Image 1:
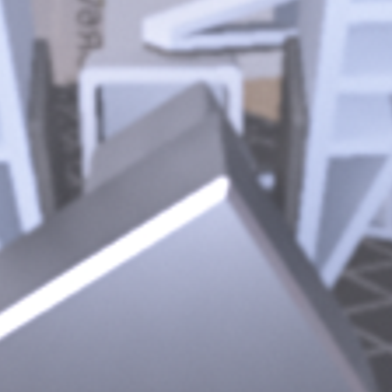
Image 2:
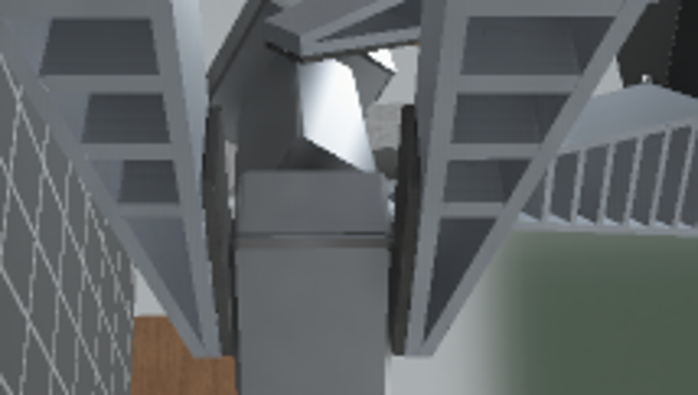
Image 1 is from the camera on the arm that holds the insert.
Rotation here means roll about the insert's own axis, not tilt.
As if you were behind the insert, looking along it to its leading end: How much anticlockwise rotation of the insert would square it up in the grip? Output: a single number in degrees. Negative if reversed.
-31.9

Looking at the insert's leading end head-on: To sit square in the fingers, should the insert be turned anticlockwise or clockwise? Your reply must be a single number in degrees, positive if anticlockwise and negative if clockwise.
31.9
